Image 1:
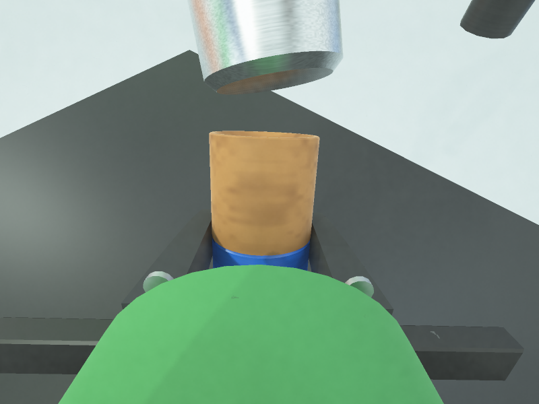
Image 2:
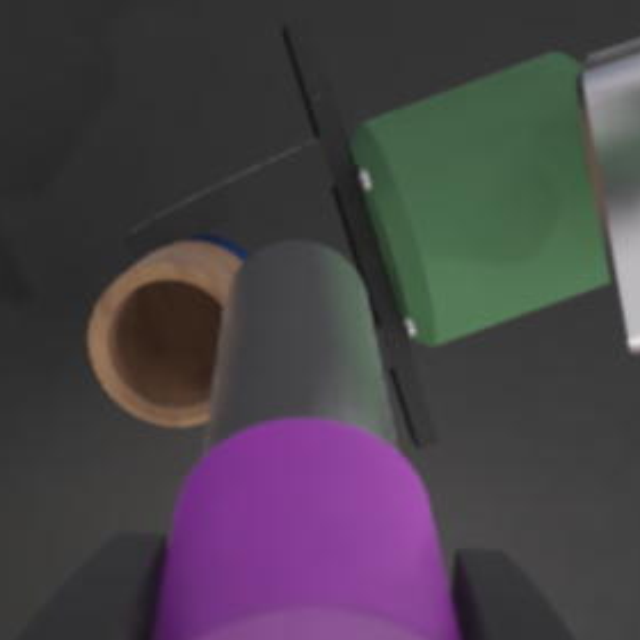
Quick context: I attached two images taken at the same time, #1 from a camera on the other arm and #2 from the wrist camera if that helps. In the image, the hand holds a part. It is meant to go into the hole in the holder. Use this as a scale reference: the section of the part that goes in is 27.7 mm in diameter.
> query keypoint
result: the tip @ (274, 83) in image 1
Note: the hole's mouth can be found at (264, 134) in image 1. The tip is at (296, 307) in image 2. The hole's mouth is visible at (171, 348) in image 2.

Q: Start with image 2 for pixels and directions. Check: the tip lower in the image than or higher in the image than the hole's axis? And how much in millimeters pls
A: higher, 11 mm
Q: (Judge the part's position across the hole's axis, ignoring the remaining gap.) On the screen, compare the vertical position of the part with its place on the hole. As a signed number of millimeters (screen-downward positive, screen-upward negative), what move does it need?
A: +11 mm
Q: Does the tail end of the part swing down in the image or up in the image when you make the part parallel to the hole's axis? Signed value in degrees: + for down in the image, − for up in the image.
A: -11
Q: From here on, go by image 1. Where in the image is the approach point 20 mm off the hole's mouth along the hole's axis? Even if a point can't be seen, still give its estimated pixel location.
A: (266, 65)
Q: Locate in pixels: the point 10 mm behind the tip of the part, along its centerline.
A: (266, 27)
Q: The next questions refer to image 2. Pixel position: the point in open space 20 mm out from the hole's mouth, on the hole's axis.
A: (153, 373)
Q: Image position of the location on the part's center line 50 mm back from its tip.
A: (300, 438)
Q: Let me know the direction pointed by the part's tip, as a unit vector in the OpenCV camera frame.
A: [-0.03, -0.57, 0.82]
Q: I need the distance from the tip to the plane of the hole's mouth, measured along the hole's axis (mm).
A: 12 mm
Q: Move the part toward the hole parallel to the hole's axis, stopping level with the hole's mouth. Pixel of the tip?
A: (298, 296)
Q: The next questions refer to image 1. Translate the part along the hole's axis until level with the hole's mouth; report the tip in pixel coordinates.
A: (271, 141)
